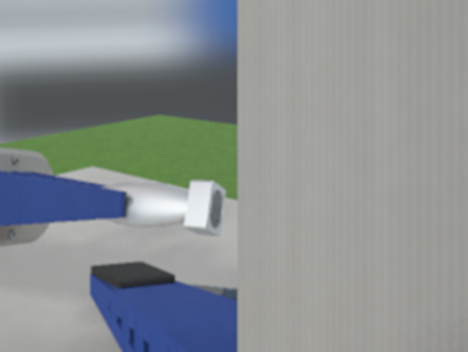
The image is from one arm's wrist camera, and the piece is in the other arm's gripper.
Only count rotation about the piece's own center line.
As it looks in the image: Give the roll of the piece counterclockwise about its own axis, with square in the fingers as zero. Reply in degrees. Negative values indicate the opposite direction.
-15
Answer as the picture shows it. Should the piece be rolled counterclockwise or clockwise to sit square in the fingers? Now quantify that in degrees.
Counterclockwise, 15°
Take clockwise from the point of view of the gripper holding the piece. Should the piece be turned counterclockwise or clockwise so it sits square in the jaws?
Clockwise
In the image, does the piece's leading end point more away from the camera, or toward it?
Toward
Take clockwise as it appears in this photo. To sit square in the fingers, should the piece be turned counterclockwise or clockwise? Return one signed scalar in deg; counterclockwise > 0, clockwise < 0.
15
